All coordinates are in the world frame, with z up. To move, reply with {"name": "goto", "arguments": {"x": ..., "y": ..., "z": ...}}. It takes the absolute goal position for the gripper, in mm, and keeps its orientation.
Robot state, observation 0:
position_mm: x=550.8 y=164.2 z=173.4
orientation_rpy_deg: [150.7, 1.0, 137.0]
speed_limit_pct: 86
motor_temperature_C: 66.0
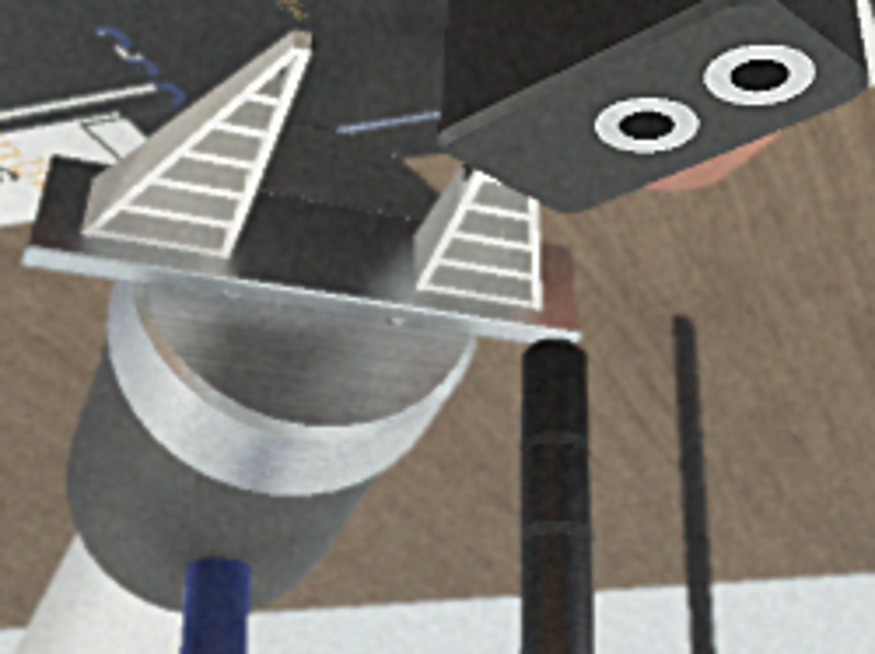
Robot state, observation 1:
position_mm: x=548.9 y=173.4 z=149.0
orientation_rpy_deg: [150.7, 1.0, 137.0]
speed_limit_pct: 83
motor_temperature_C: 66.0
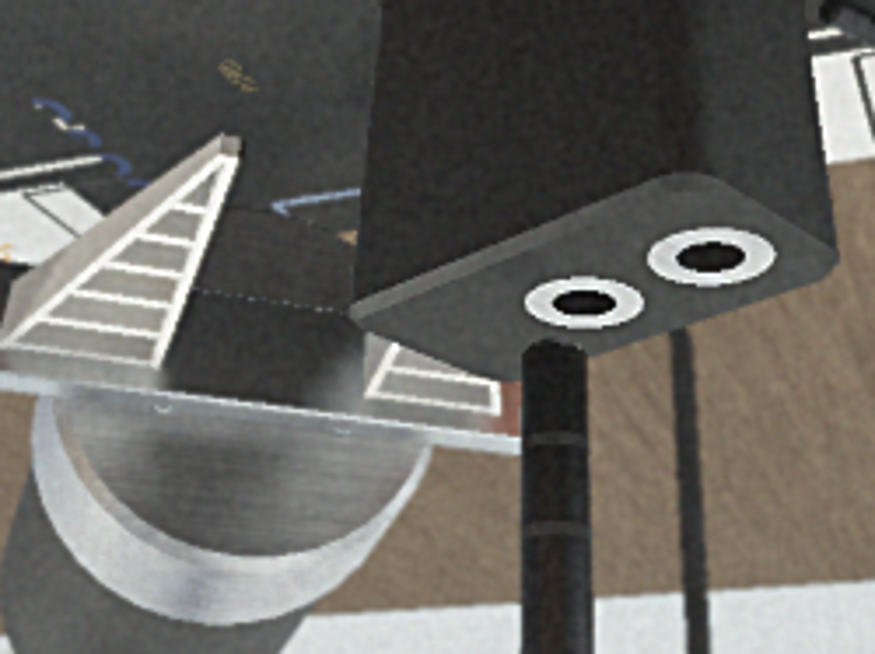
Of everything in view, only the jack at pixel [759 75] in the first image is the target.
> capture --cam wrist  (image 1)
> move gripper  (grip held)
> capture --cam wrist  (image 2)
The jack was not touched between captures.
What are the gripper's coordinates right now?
x=548.9 y=173.4 z=149.0

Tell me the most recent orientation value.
[150.7, 1.0, 137.0]

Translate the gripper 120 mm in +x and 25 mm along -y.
{"name": "goto", "arguments": {"x": 668.9, "y": 148.4, "z": 149.0}}
